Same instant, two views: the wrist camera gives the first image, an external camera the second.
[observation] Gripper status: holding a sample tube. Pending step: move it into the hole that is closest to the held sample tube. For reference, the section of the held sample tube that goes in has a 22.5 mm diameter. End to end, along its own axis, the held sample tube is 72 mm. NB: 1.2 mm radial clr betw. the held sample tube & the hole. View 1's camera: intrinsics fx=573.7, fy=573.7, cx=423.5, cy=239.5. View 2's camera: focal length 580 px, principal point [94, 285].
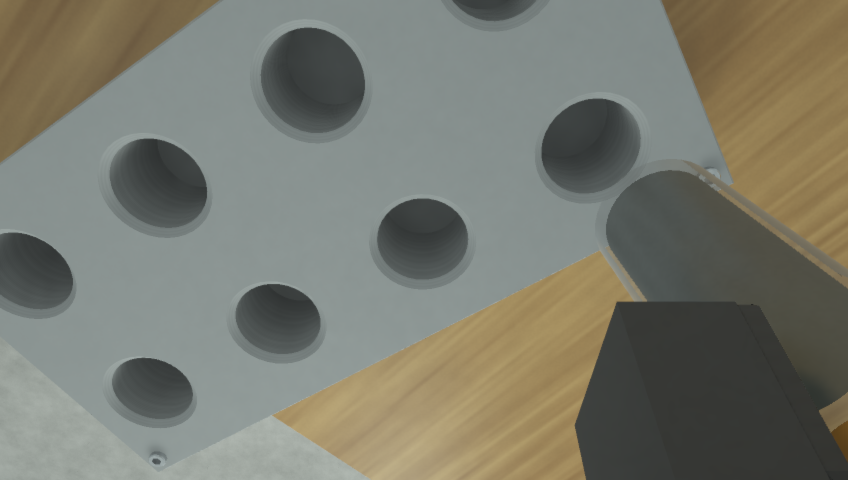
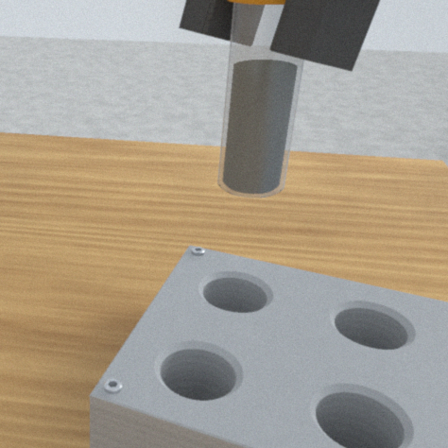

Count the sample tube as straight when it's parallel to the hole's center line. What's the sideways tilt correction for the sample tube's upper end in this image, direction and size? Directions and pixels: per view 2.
Right, 2°

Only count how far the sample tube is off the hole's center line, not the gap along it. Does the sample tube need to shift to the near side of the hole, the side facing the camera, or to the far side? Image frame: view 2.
far

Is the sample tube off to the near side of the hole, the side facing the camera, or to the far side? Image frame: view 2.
near

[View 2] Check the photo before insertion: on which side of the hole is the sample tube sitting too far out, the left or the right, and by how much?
The left, 0.8 mm

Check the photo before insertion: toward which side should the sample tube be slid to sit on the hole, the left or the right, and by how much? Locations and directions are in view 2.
The right, 0.8 mm
